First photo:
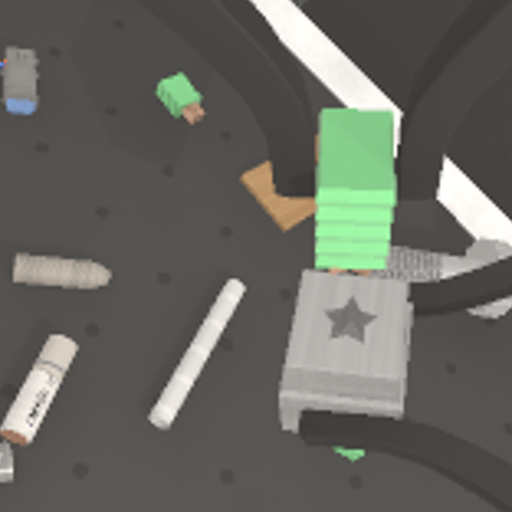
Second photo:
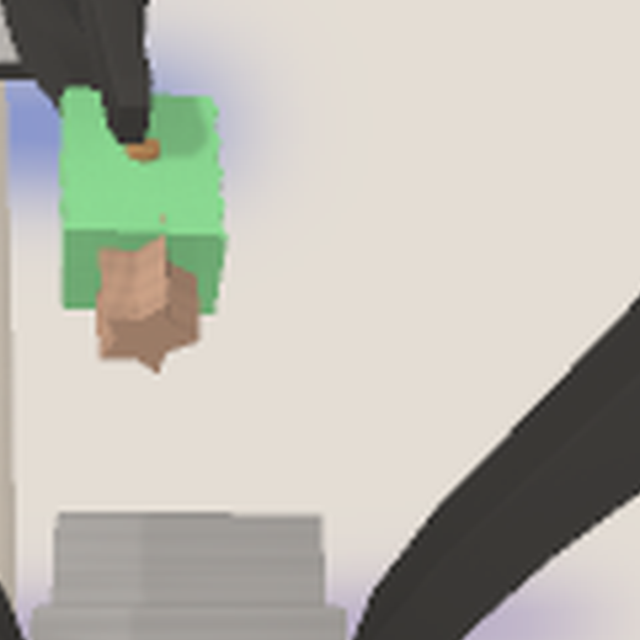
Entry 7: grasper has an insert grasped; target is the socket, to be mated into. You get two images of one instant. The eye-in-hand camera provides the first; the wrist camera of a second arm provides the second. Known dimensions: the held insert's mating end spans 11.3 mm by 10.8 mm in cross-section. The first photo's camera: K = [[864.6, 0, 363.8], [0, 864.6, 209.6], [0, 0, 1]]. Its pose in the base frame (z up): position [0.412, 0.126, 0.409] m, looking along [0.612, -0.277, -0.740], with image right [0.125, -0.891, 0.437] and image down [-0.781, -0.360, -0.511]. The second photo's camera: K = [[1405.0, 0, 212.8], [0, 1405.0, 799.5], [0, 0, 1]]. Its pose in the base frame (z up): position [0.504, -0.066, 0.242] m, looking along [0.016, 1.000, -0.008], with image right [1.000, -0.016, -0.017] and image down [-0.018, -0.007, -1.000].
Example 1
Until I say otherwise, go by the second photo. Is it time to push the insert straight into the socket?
No. Swing the insert's rear end 2.8 degrees to the right, pivoting on its tip. Turn it 6.2 degrees clockwise, as seen from its rear end. Shift the insert 4.6 mm to the right. Then slide it straight in.
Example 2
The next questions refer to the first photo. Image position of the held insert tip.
(349, 254)
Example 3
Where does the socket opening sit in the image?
(349, 321)
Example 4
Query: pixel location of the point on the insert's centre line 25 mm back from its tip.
(355, 167)
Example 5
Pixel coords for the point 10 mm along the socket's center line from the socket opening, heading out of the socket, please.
(349, 294)
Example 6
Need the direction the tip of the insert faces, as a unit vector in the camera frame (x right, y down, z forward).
[-0.05, 0.59, 0.81]
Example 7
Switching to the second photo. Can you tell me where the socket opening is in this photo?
(189, 582)
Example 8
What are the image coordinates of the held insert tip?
(145, 340)
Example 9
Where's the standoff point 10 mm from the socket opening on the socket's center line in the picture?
(188, 497)
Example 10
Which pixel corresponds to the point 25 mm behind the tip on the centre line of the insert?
(137, 162)
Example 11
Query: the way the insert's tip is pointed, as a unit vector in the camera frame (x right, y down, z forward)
[0.06, 0.92, -0.38]
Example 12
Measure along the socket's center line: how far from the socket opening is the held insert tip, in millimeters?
30.0 mm
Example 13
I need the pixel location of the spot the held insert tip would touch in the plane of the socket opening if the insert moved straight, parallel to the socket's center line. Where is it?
(141, 580)
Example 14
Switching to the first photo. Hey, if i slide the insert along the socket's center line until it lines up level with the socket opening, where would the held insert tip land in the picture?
(348, 340)
